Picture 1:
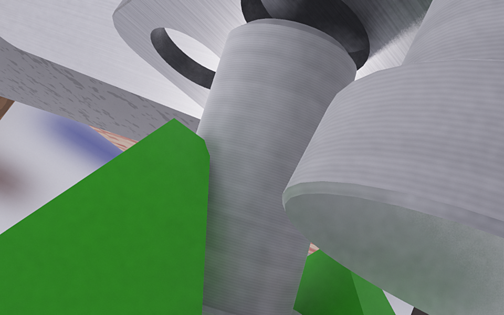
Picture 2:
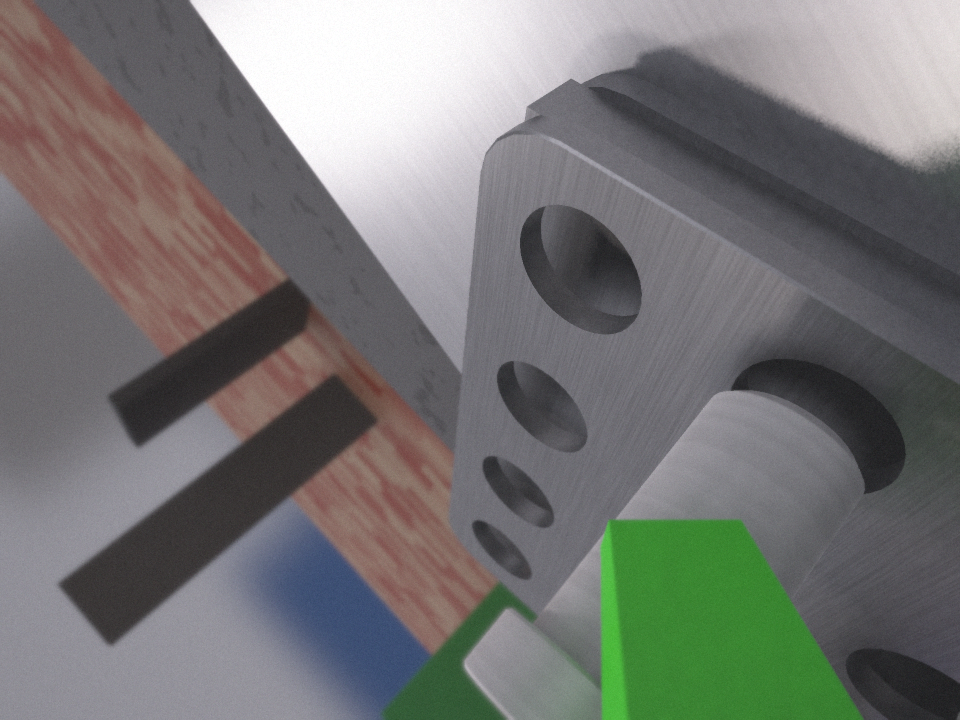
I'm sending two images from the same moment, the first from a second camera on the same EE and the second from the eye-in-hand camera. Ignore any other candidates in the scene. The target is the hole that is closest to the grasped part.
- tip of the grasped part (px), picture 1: [293, 47]
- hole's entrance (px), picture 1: [302, 30]
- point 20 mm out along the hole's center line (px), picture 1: [244, 129]
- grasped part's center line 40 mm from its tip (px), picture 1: [224, 283]
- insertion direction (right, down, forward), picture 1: [0.47, -0.84, 0.28]
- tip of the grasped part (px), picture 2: [789, 437]
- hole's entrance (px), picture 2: [810, 428]
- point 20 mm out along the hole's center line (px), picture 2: [738, 530]
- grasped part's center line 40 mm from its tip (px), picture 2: [610, 678]
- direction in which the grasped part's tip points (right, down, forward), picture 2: [0.66, -0.71, 0.26]
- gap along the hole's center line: 2.5 mm
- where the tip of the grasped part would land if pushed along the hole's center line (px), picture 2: [797, 425]
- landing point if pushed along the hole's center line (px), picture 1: [300, 36]

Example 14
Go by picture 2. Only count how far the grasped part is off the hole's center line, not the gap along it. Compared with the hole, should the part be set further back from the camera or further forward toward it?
Further forward

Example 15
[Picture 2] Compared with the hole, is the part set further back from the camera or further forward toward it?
Further back

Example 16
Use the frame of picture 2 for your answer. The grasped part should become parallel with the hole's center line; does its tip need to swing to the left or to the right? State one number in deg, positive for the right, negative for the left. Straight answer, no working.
-1

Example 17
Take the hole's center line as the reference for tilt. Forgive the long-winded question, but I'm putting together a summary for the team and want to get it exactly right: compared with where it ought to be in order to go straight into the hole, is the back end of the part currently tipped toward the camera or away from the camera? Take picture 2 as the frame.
Away

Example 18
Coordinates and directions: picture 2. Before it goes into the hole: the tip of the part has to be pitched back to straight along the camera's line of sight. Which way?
Away from the lens

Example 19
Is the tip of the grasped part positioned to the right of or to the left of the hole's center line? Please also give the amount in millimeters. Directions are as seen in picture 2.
left, 1.6 mm

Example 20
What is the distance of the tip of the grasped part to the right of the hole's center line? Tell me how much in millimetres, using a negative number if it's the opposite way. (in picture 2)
-1.6
